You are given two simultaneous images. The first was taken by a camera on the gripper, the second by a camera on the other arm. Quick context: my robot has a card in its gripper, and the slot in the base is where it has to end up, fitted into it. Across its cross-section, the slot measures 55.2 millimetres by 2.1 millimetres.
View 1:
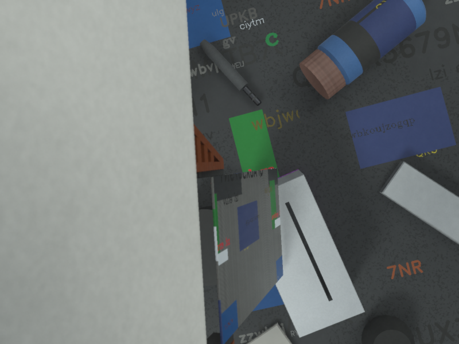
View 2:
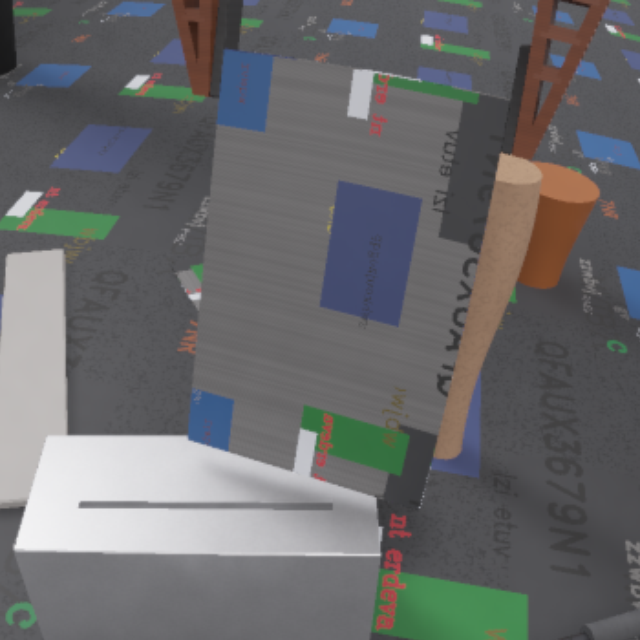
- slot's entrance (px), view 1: (308, 251)
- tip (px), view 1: (279, 221)
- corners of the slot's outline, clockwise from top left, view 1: (285, 203), (289, 202), (332, 299), (328, 301)
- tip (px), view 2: (300, 473)
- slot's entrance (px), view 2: (204, 505)
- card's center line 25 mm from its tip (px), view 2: (317, 369)
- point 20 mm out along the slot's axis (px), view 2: (197, 436)
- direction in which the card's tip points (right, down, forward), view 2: [-0.09, 0.83, 0.54]
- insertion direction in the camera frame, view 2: [0.05, 0.70, 0.71]
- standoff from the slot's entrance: 3 mm
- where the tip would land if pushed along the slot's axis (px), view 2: (300, 482)
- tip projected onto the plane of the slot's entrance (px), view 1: (279, 220)

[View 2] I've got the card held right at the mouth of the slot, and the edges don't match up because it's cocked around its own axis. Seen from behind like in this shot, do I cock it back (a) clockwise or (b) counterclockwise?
b

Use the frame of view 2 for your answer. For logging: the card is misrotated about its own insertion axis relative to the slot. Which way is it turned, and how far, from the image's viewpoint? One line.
clockwise 20 degrees

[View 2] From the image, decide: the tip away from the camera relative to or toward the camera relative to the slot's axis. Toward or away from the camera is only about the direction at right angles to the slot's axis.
away

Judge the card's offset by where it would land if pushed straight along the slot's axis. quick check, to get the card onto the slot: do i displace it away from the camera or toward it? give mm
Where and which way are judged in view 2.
toward the camera, 6 mm

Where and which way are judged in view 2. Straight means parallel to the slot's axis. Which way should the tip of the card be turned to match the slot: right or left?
Right

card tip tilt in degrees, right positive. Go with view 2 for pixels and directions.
-8

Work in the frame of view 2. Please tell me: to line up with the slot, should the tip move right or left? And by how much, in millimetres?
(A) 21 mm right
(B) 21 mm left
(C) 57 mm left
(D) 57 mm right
B

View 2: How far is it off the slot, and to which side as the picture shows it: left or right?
21 mm to the right

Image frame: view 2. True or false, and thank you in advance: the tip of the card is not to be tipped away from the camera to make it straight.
False

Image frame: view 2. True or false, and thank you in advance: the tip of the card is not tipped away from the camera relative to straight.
True
